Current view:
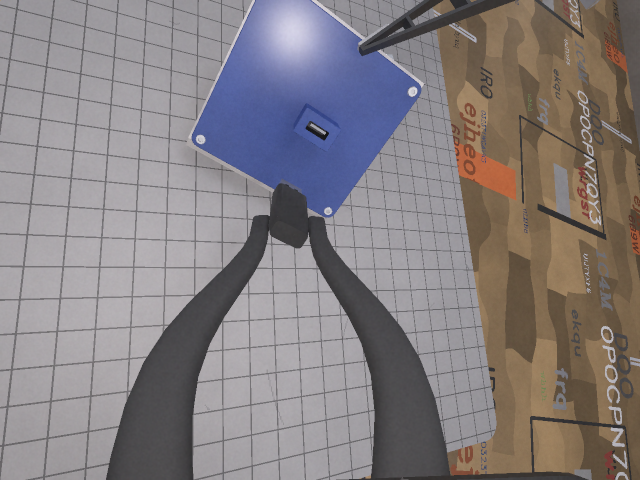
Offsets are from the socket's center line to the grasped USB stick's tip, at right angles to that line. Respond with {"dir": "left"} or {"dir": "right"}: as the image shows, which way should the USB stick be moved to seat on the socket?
{"dir": "right"}

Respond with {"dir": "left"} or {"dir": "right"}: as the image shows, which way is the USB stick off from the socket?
{"dir": "left"}

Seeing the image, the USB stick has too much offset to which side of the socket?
The left

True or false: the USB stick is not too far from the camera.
False

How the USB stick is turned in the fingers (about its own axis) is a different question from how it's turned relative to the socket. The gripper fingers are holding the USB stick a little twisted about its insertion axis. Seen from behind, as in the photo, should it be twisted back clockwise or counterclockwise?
Counterclockwise
